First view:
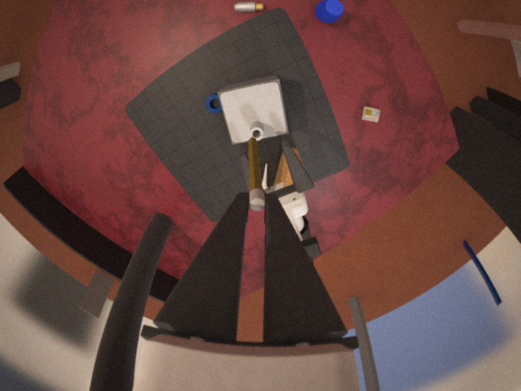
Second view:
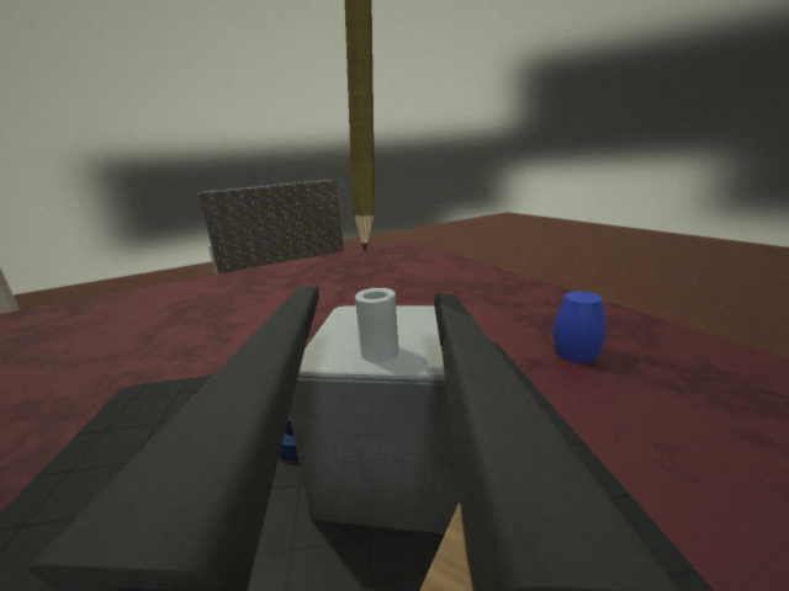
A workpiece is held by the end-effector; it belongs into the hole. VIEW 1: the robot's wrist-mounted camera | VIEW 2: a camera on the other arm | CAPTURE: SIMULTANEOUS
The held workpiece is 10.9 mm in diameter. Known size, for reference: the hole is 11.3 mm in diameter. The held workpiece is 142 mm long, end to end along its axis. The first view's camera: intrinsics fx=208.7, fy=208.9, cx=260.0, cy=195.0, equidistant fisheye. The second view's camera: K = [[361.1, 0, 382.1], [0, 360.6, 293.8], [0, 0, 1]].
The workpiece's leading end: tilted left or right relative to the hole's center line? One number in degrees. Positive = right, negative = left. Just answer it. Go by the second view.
-4

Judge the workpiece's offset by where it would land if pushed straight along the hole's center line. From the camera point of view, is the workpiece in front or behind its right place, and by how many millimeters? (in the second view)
Behind, 5.5 mm

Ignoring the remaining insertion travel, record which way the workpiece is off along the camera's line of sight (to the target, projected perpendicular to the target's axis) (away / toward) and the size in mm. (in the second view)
Away, 5.5 mm
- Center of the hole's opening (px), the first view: [256, 134]
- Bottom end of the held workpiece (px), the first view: [252, 136]
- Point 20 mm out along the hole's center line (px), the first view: [256, 139]
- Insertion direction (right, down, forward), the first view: [0.00, -0.59, 0.81]
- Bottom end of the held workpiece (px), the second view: [364, 251]
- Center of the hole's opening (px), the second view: [375, 294]
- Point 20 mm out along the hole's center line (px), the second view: [371, 254]
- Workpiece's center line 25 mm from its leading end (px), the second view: [363, 197]
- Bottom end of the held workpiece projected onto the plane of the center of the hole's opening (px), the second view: [368, 291]
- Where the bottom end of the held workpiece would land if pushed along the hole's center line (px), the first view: [252, 131]
